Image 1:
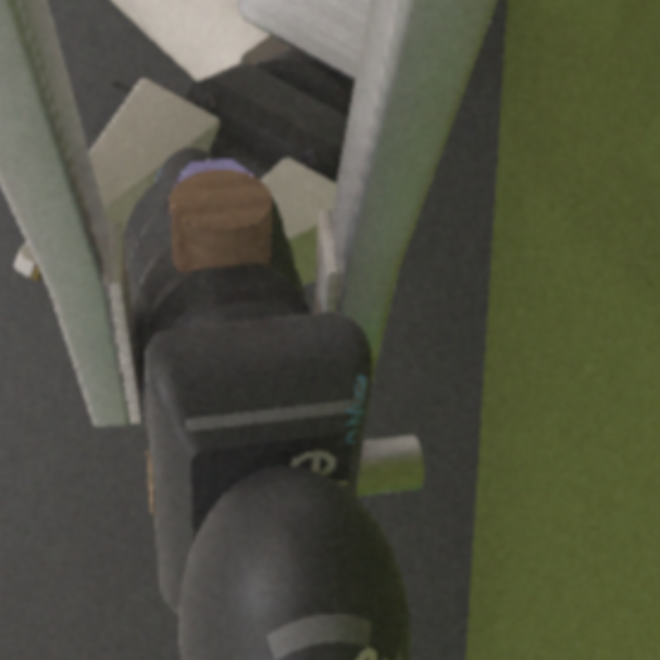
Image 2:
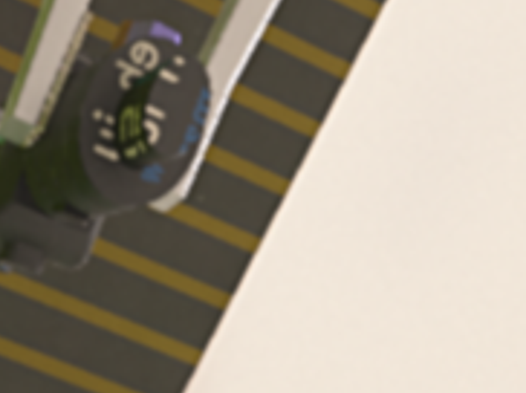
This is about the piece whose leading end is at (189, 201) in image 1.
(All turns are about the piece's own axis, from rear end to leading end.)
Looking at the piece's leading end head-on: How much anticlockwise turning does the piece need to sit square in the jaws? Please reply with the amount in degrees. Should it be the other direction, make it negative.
-2.2
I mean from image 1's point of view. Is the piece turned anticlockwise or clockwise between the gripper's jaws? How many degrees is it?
Clockwise, 2.2 deg
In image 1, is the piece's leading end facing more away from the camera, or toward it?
Away
